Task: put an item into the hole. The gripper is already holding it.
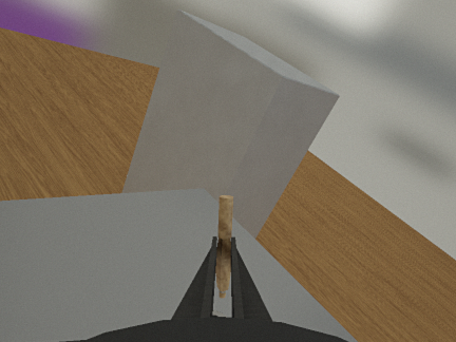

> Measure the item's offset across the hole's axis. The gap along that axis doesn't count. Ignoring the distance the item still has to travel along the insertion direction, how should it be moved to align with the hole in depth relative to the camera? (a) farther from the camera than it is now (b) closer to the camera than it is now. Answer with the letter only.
b
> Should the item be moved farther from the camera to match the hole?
No
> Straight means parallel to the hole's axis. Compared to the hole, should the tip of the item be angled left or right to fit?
Left.
